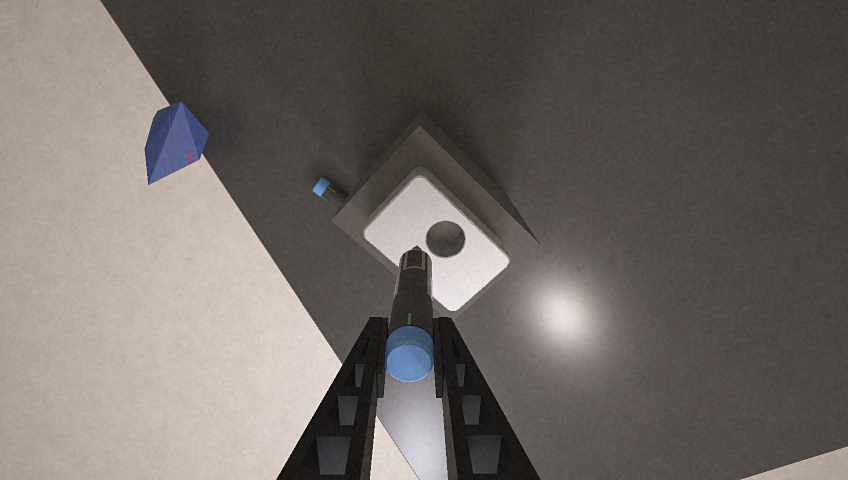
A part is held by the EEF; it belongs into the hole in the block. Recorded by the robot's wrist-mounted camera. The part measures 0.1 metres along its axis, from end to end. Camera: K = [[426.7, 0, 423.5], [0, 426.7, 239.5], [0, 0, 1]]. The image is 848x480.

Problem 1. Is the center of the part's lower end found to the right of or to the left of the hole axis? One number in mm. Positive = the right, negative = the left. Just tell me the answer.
-16.4

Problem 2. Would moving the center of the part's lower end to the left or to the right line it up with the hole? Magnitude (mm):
right, 16.4 mm

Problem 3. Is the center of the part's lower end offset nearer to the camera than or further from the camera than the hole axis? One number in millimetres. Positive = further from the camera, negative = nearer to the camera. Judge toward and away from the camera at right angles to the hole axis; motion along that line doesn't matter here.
-7.9

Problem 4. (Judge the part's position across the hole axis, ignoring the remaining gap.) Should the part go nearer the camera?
No

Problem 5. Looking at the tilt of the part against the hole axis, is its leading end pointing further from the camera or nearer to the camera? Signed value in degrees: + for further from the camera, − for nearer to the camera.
0

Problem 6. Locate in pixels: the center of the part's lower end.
(416, 246)

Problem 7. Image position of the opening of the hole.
(445, 239)

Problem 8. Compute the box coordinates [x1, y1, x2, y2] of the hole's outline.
[426, 221, 464, 257]

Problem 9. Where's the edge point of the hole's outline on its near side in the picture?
(445, 221)

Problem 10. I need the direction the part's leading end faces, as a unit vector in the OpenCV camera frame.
[0.01, -0.35, 0.94]

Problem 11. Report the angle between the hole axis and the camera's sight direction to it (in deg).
21 degrees

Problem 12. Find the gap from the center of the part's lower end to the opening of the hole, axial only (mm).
30.2 mm

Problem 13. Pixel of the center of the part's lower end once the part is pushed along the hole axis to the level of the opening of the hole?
(418, 227)
